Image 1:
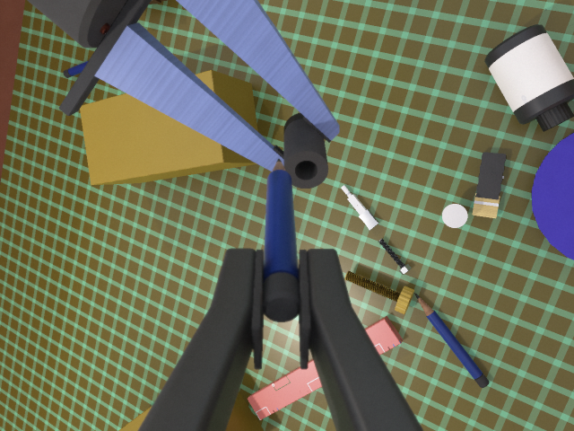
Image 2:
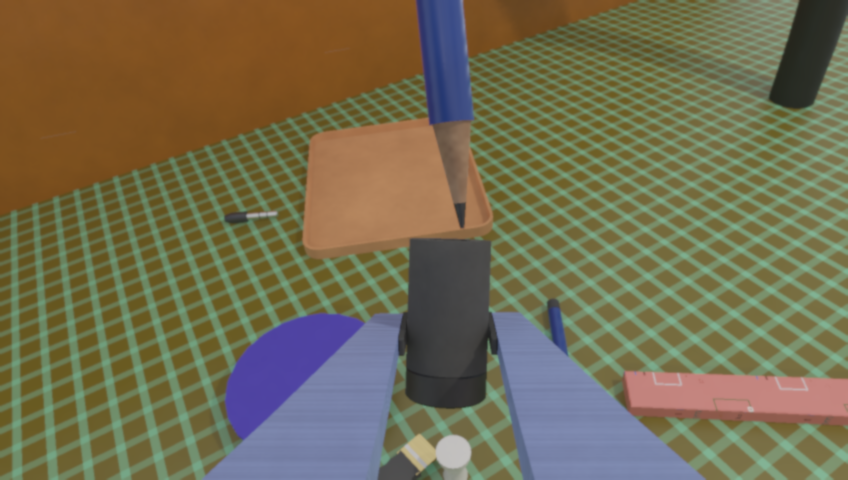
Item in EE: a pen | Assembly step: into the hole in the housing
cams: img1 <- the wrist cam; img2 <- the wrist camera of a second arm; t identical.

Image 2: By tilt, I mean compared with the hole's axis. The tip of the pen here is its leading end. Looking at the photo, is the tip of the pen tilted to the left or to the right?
To the right.
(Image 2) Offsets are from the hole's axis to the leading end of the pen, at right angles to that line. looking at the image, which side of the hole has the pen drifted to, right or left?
right
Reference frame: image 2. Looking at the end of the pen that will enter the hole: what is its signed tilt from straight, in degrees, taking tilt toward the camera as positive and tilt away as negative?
-6.1°
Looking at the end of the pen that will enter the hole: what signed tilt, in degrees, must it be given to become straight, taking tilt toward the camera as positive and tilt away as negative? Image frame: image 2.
6.1°
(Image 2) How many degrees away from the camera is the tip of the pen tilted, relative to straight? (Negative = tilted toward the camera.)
6.1°
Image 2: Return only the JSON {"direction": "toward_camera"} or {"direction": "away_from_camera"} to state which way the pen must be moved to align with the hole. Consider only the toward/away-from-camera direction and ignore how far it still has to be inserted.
{"direction": "away_from_camera"}
